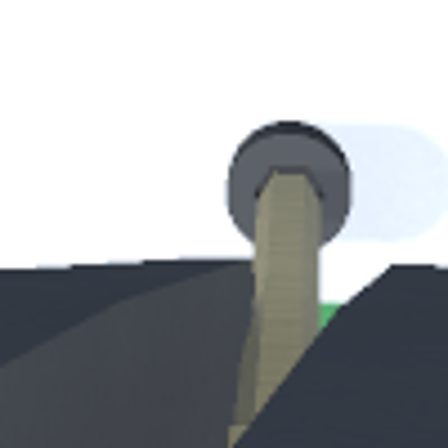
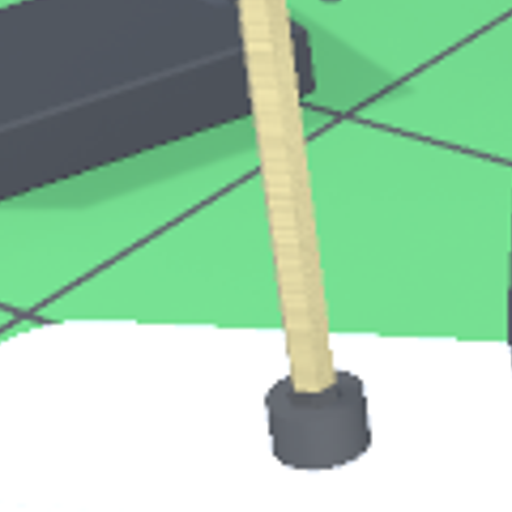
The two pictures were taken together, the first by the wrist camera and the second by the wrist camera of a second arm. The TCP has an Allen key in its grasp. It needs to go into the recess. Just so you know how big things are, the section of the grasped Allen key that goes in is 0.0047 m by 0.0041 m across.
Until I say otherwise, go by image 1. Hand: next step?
It's lined up and straight, so guide it straight in.

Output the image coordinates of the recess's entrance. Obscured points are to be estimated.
(288, 195)

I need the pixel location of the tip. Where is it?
(289, 198)

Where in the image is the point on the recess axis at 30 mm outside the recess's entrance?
(283, 286)

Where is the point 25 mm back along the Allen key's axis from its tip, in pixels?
(285, 269)

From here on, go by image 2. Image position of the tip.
(313, 383)

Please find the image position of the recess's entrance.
(314, 394)

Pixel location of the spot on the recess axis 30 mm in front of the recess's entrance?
(275, 119)

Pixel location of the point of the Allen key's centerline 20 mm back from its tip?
(288, 201)

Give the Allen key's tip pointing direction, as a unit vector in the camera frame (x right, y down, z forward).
[0.09, 0.86, 0.51]

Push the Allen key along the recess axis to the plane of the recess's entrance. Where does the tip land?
(314, 394)

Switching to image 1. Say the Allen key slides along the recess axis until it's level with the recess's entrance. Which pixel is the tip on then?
(289, 195)
